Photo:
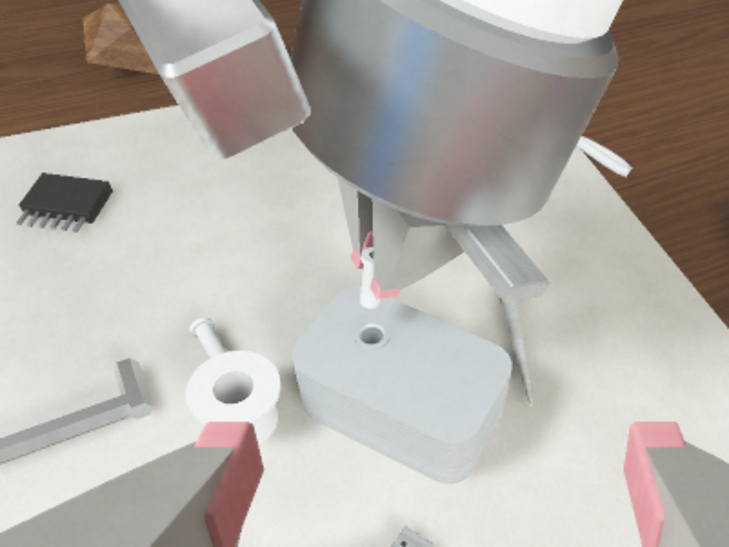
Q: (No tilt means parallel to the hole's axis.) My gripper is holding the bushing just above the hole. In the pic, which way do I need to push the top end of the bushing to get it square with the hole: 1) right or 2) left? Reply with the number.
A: 2
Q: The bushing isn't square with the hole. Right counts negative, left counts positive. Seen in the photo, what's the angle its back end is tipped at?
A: -9.3°
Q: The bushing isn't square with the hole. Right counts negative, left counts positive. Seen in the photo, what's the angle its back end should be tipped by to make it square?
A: 9.3°
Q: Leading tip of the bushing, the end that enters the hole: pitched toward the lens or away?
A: Toward the lens
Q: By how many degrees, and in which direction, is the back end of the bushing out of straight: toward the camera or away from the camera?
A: 8.6°, away from the camera
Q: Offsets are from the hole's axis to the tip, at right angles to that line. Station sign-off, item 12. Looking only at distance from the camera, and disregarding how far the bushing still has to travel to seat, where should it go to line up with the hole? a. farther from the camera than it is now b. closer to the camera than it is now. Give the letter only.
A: b
